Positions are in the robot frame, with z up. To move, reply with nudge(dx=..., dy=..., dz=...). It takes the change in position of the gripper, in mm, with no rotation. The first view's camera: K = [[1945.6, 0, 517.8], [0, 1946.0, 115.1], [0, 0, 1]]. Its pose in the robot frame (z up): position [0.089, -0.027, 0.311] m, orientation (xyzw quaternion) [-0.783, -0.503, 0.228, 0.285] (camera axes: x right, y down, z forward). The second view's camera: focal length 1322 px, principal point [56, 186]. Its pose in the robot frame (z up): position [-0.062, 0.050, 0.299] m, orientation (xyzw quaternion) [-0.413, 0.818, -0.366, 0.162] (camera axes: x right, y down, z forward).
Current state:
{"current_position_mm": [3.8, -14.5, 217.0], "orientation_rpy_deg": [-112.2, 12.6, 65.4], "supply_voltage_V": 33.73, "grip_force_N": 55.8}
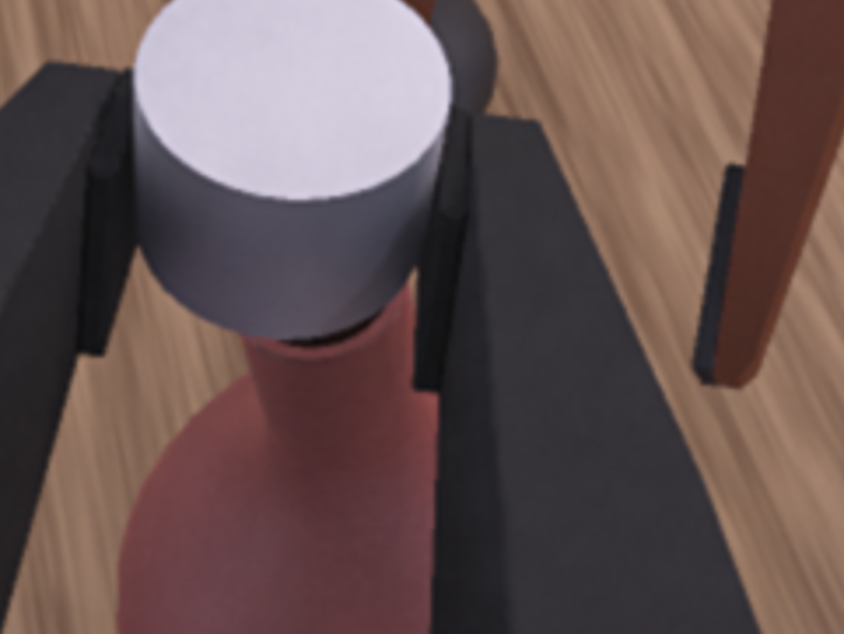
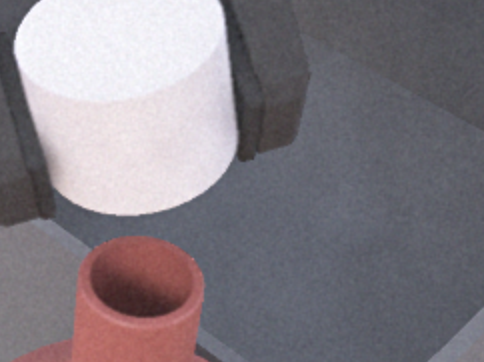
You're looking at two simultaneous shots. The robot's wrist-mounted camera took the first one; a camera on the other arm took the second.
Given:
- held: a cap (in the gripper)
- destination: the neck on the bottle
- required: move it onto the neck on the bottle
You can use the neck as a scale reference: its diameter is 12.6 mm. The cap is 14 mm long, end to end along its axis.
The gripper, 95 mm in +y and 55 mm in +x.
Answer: nudge(dx=55.0, dy=95.0, dz=0.0)
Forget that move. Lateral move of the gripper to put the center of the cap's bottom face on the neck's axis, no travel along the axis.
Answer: nudge(dx=-4.4, dy=2.1, dz=0.0)
